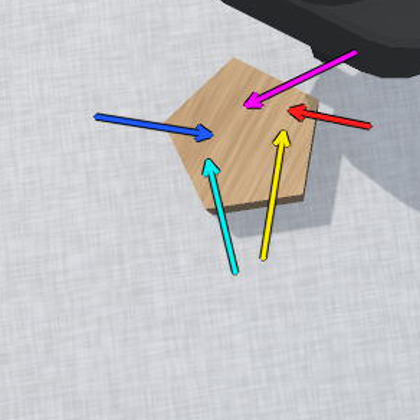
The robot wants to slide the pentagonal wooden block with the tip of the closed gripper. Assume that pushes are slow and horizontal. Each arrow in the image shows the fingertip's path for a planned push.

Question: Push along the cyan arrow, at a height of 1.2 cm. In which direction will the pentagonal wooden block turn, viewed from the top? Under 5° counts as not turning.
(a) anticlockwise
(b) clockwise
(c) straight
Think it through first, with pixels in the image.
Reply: The push goes from (235, 272) to (208, 161).
In the image, it goes mostly up.
The center of mass is at (247, 141).
The push's line passes left of the center of mass.
Pushing up, left of the center of mass, turns it clockwise.
Answer: b
